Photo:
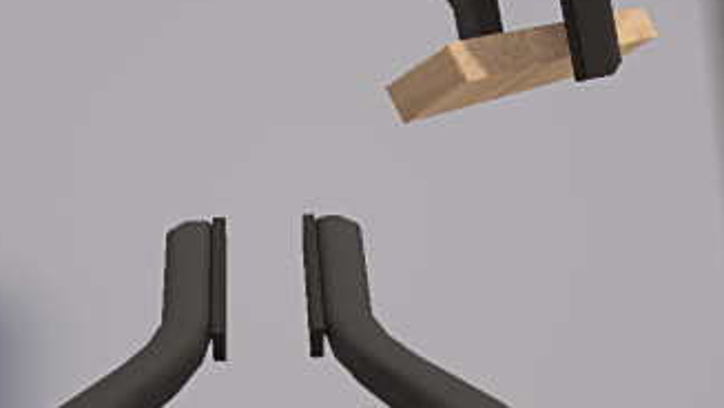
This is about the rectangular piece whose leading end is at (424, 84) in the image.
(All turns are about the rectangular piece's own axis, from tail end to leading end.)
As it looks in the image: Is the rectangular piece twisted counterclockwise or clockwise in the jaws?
counterclockwise
